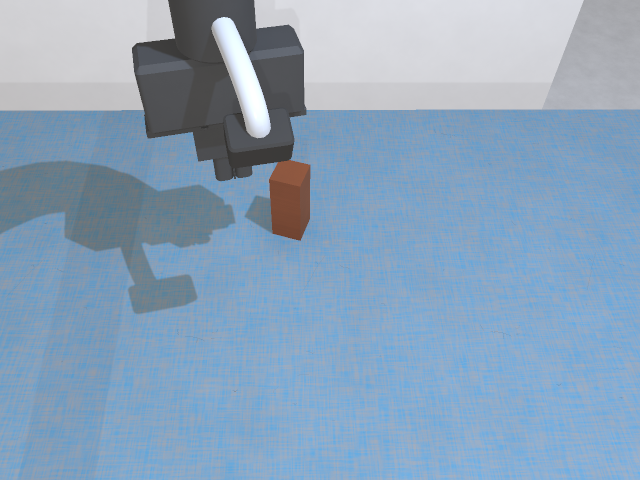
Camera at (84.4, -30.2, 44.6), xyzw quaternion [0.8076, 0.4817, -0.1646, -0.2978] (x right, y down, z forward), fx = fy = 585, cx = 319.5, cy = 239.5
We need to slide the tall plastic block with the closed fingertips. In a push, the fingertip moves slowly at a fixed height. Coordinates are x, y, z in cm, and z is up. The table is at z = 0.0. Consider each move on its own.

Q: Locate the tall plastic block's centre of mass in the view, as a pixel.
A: (290, 200)

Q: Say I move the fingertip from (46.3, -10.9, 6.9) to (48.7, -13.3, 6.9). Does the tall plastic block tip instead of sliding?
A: Yes

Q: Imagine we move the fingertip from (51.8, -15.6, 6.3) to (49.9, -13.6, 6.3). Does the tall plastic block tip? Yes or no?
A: Yes
